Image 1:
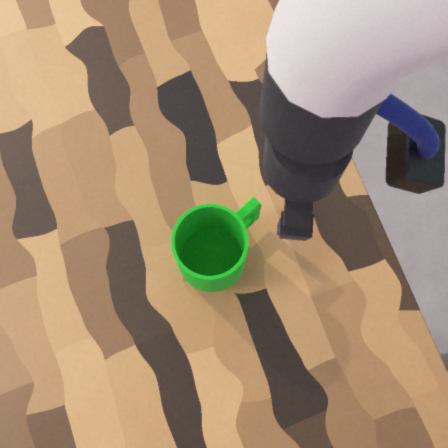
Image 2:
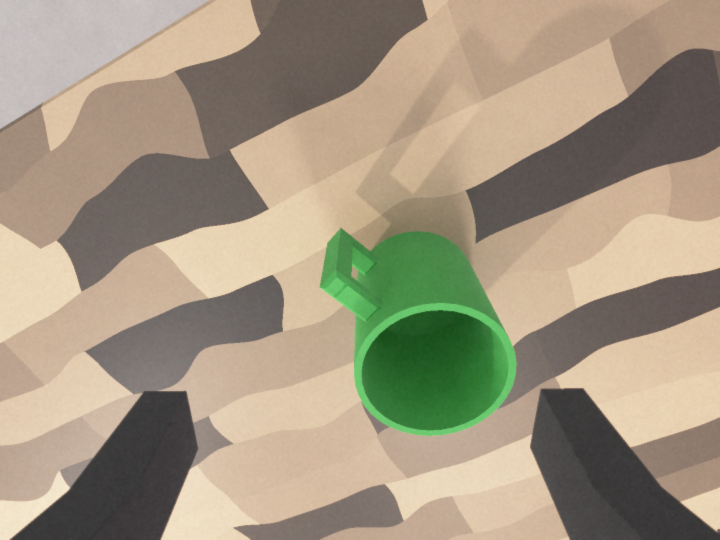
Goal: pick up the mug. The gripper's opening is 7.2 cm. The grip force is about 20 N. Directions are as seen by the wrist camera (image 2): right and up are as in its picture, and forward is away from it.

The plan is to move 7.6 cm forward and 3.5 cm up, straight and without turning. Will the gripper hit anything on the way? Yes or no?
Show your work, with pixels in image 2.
Path of the gripper's tip: [363, 420] to [362, 260]
Height above the table: 19.2 cm to 10.8 cm
Nothing is in the way.
Answer: No

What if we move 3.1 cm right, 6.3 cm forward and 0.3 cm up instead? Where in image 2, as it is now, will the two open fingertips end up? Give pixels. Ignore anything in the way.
[347, 352] and [557, 351]

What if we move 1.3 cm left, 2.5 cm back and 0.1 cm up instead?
[54, 463] and [512, 460]

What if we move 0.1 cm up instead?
[192, 416] and [534, 414]
